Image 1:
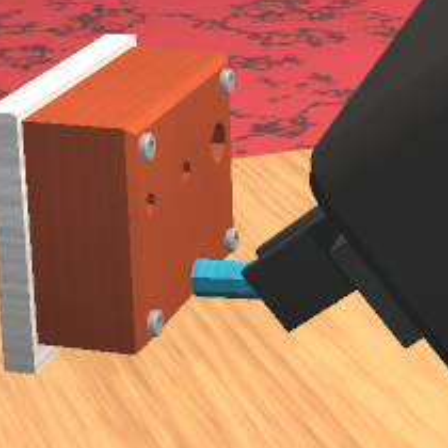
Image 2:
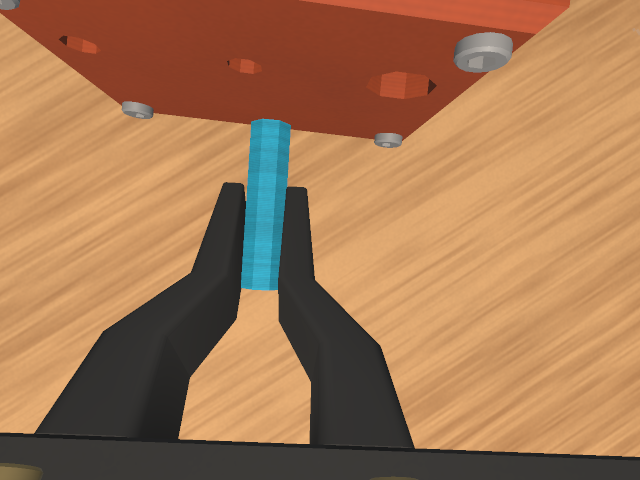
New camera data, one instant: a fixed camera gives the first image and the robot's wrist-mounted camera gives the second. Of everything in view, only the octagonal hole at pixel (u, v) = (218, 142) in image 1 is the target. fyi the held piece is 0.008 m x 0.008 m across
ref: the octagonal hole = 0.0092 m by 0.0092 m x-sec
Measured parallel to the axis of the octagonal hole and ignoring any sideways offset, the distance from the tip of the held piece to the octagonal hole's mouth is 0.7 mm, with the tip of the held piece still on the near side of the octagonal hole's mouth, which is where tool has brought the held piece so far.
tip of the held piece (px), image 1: [196, 277]
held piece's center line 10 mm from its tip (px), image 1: [238, 279]
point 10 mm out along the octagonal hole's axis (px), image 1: [258, 145]
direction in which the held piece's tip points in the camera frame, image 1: [-0.97, -0.03, 0.26]
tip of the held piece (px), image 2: [271, 125]
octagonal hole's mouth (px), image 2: [400, 86]
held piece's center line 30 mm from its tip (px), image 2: [262, 271]
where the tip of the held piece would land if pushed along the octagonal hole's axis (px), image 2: [271, 122]
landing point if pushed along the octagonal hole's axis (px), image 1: [194, 277]
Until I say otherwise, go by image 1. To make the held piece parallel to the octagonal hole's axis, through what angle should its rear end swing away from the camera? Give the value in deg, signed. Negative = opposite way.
-1
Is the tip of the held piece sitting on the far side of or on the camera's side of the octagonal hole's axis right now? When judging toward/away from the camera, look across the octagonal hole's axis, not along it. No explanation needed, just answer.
camera's side
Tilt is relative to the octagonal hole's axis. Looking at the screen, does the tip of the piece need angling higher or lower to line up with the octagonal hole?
Higher
